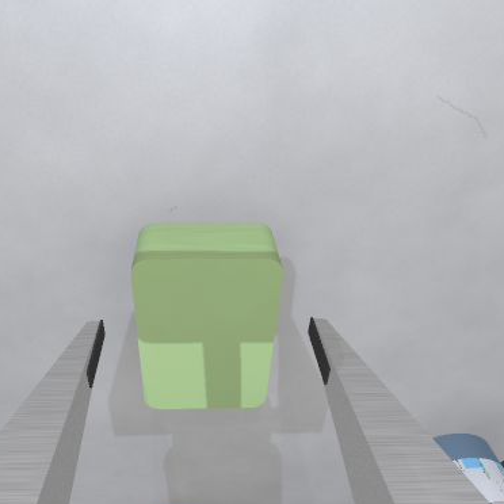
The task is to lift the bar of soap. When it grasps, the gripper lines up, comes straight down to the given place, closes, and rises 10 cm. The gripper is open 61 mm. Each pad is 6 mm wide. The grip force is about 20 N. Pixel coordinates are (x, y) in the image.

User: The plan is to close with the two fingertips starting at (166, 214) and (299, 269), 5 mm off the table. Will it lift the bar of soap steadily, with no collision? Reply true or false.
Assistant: false
